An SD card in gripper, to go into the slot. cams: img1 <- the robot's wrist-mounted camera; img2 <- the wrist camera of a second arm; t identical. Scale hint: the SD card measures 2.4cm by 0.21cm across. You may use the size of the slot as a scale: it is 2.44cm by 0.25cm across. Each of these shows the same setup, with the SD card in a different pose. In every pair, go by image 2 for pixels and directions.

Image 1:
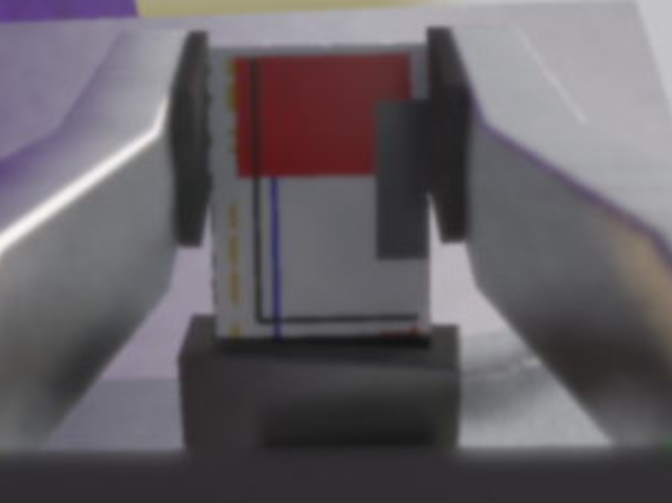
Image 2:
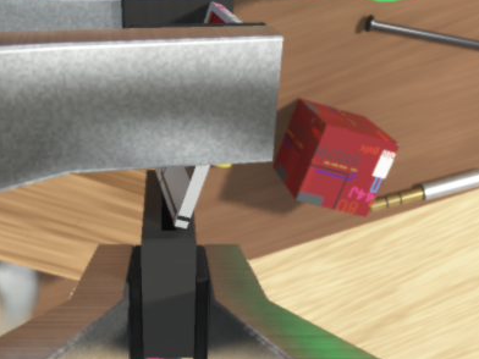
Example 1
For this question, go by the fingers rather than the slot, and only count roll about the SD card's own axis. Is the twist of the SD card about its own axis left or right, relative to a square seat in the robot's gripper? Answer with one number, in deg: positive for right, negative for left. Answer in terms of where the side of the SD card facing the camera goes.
+3.1

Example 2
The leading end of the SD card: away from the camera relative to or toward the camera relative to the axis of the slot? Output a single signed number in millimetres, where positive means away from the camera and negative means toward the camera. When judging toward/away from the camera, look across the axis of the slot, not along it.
0

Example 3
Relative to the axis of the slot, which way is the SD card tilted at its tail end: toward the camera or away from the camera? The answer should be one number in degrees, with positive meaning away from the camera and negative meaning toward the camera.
+1.7

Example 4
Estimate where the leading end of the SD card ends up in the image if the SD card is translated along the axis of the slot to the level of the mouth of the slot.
(169, 200)

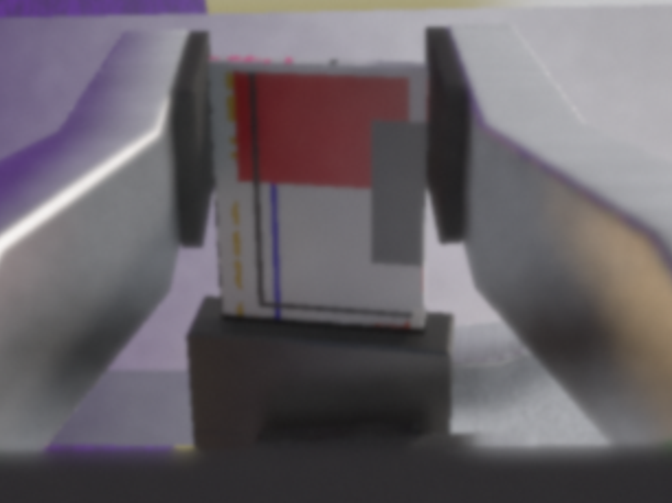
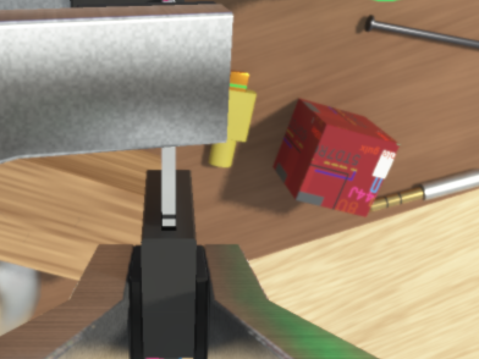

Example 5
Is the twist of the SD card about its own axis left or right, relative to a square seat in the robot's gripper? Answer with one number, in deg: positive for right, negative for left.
-9.2

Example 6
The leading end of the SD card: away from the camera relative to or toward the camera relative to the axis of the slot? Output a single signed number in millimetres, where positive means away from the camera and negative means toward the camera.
0

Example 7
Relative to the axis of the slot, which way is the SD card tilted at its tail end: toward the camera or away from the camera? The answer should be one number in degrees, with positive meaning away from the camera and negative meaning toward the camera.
0.0

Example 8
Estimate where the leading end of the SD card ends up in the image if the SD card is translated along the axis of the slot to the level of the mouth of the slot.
(168, 200)

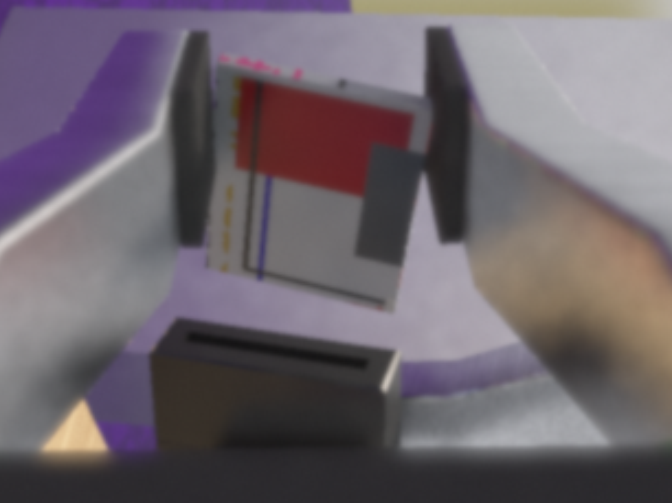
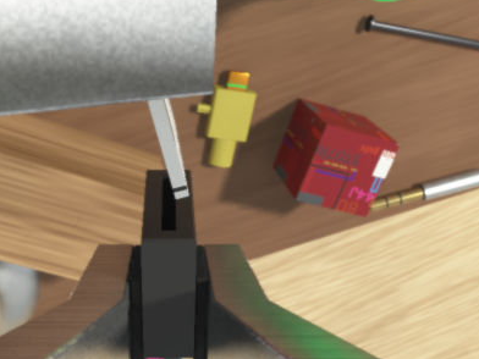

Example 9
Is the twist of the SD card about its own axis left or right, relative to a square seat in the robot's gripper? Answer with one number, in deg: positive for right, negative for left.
-13.9

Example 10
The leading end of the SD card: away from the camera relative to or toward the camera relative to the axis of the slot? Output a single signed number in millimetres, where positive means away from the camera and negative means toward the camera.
-3

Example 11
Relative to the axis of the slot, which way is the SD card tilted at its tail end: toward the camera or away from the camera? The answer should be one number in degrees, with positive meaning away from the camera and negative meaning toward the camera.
-11.0

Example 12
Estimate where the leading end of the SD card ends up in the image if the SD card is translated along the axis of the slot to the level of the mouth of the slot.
(175, 208)
